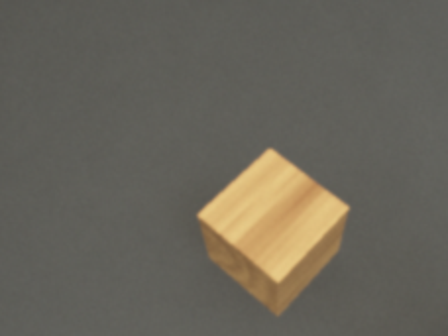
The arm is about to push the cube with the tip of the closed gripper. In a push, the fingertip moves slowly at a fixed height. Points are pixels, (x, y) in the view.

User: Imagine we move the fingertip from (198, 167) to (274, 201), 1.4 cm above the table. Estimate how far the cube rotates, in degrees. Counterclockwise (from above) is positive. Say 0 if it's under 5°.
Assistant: -20
